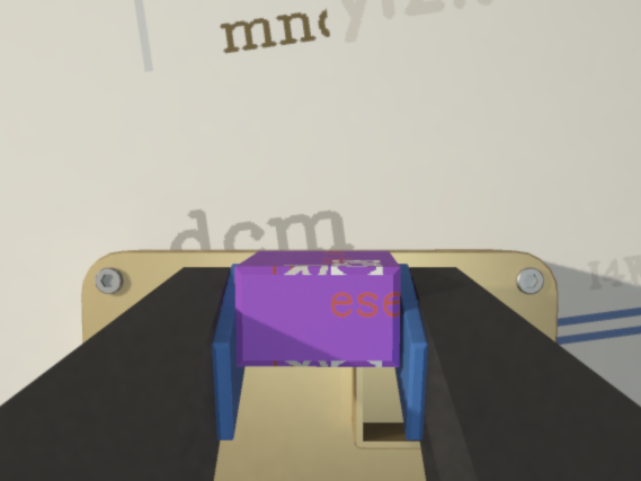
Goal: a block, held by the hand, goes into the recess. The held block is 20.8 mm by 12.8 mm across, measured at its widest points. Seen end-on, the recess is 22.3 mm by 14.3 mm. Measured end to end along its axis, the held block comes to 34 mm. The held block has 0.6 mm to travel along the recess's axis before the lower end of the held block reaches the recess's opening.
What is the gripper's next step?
Tilt the block's back end 3° toward the top of the picture, pivoting on its tip. Move the block 17.5 mm to the right and 18.1 mm toward the bottom of the picture. Then slide it straight in.
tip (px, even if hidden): [324, 289]
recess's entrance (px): [430, 399]
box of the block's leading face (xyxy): [266, 256, 382, 322]
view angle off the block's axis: 6°
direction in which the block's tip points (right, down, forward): [0.03, -0.15, 0.99]
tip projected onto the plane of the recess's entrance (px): [324, 289]
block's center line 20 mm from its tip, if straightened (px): [322, 297]
